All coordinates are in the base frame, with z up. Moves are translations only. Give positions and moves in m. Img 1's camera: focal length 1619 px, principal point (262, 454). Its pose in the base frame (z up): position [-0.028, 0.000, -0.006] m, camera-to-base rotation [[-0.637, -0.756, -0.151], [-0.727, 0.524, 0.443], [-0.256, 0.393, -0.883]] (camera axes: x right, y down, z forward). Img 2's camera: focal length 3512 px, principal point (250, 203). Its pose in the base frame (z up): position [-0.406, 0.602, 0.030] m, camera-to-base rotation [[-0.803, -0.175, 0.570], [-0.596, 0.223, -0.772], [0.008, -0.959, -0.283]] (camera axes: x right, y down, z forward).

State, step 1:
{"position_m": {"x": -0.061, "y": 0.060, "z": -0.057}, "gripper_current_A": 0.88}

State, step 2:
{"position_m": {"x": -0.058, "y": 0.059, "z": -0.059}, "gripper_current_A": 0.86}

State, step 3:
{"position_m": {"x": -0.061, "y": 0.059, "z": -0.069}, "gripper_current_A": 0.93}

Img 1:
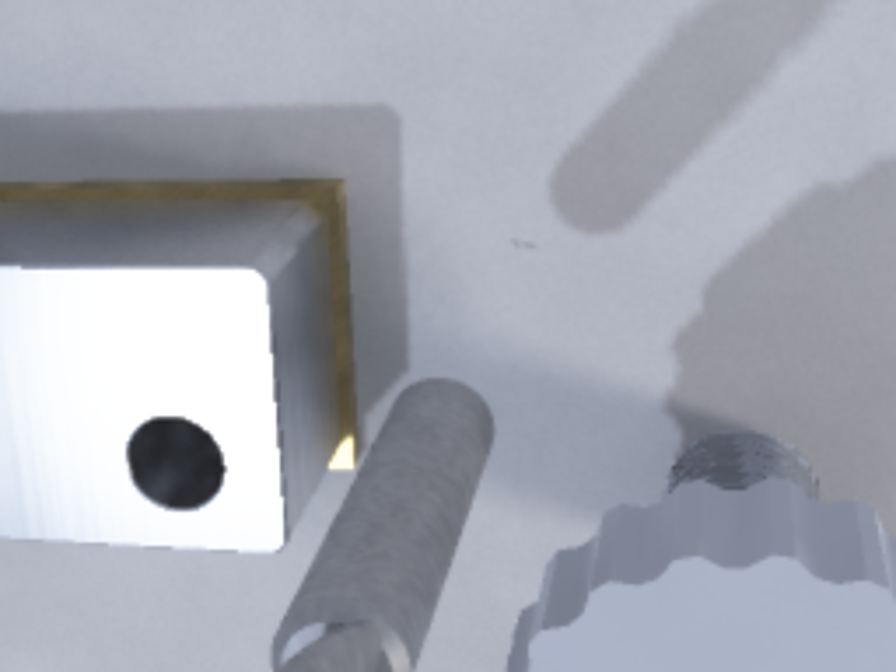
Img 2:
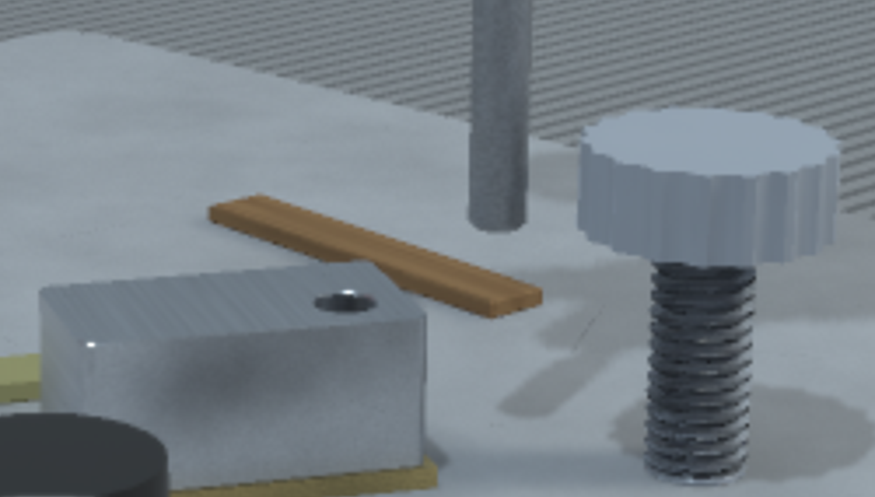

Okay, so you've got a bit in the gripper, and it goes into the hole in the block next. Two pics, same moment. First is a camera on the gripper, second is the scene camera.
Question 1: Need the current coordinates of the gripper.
{"x": -0.061, "y": 0.059, "z": -0.069}
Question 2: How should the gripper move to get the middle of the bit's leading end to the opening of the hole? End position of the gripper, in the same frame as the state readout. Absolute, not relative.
{"x": -0.049, "y": 0.092, "z": -0.078}
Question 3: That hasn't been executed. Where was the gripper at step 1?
{"x": -0.061, "y": 0.060, "z": -0.057}
